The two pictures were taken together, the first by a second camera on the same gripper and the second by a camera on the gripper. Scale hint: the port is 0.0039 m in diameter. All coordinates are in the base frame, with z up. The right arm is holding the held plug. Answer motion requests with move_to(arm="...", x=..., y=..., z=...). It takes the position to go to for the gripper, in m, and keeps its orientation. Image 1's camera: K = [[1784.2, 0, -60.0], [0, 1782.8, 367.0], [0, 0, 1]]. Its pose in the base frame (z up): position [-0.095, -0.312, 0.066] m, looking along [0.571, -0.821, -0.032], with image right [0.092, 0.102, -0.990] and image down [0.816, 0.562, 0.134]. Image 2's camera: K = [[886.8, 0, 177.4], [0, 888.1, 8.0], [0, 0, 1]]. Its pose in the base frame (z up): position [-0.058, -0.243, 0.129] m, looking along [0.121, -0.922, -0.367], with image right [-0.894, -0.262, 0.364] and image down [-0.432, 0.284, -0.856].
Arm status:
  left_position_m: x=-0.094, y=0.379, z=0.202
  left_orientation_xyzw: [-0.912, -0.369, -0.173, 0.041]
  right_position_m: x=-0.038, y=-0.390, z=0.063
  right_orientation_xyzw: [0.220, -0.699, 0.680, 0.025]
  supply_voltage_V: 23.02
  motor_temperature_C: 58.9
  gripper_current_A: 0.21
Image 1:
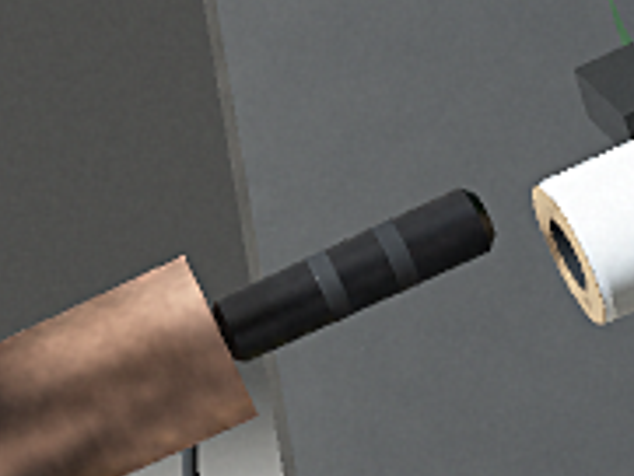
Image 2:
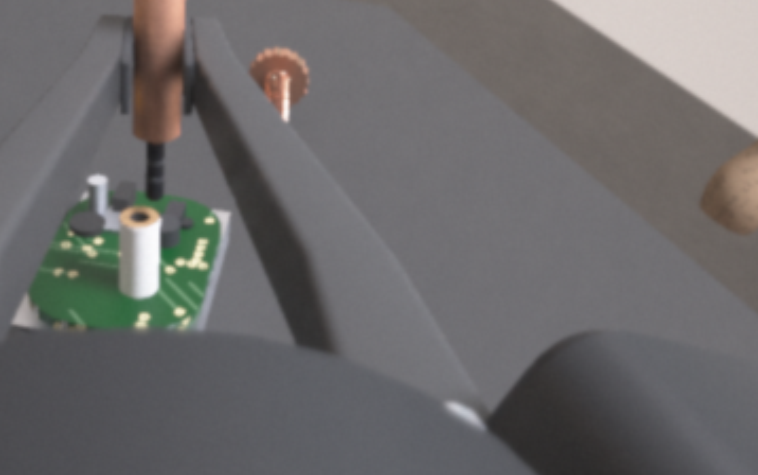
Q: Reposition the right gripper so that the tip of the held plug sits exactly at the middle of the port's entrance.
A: move_to(arm="right", x=-0.037, y=-0.387, z=0.060)
